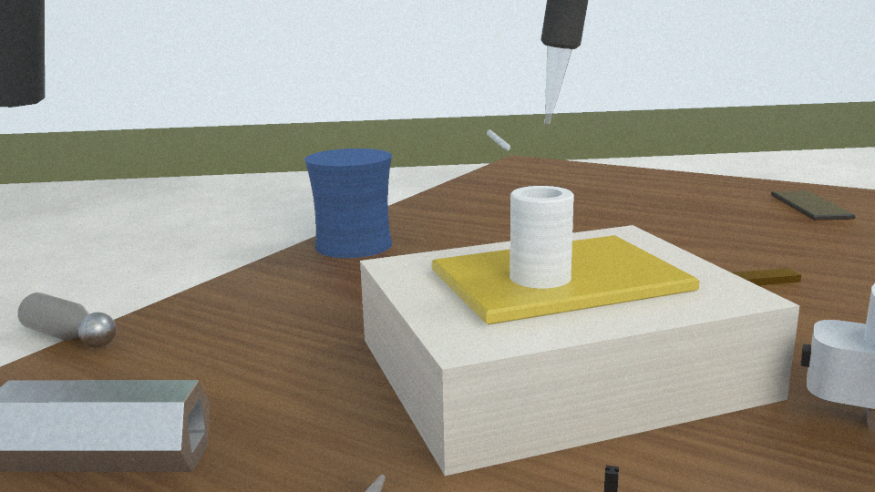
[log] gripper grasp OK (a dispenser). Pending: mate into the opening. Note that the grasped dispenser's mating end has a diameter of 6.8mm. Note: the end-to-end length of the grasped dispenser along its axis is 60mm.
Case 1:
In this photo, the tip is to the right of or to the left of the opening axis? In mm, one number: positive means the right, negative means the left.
1.0
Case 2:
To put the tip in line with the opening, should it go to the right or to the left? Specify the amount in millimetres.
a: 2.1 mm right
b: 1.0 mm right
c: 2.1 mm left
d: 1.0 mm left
d
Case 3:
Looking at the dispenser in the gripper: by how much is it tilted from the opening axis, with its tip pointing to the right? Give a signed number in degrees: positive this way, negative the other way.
-8
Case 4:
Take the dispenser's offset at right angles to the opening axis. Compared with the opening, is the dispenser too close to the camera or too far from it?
Too far
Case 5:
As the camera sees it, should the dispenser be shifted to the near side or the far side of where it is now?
the near side
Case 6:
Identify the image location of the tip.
(547, 124)
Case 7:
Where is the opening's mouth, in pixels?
(541, 193)
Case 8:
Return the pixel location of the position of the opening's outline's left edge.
(521, 192)
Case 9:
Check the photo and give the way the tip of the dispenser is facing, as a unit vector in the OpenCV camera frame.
[-0.11, 0.93, 0.35]
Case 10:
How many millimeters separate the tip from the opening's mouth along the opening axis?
17.3 mm
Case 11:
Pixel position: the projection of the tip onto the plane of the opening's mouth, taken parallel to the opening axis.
(545, 185)
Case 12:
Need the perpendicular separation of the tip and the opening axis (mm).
8.0
